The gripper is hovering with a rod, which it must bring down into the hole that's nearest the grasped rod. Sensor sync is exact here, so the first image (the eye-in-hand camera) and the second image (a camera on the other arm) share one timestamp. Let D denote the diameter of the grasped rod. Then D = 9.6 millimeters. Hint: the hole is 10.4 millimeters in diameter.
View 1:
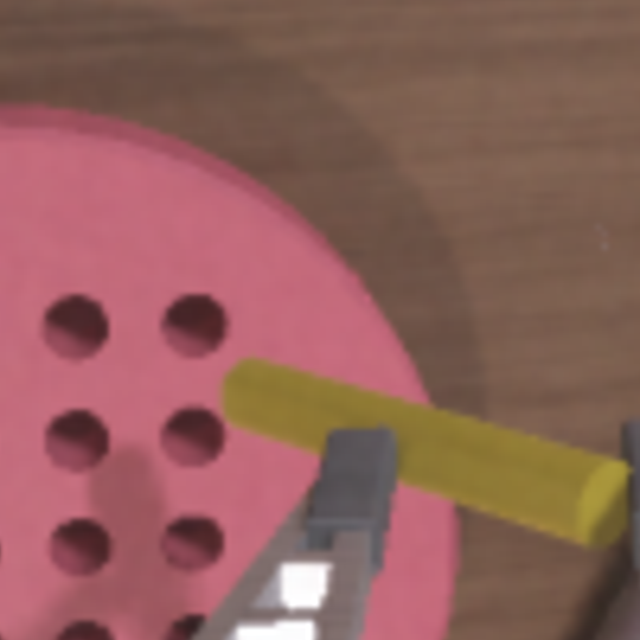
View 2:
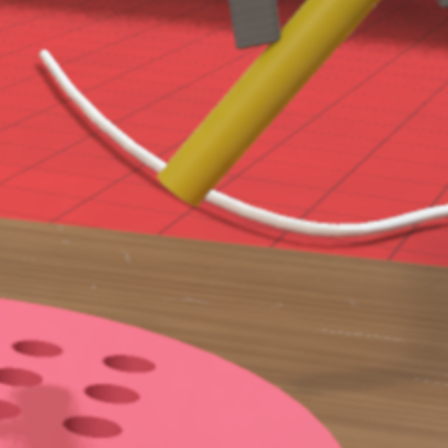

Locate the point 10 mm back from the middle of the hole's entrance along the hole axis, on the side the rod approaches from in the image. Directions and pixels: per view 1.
x=200, y=347
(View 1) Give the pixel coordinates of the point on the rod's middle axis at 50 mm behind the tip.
x=538, y=483
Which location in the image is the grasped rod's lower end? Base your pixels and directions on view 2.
x=177, y=190
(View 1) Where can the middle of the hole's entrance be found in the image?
x=194, y=325
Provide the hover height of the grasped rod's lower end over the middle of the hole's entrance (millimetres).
34.9 mm
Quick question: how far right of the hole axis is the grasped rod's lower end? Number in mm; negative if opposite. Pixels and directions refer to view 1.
4.5
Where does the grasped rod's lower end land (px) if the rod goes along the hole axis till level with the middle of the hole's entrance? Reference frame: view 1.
x=221, y=309
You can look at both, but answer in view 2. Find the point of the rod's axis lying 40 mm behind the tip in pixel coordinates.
x=331, y=14
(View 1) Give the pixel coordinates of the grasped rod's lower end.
x=248, y=392
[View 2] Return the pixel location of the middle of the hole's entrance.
x=128, y=363
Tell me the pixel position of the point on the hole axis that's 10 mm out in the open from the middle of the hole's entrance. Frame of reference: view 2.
x=135, y=315
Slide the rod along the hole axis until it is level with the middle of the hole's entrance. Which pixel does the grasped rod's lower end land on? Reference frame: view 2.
x=151, y=363
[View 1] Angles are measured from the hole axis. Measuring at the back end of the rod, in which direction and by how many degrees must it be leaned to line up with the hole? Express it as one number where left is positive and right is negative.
+32°
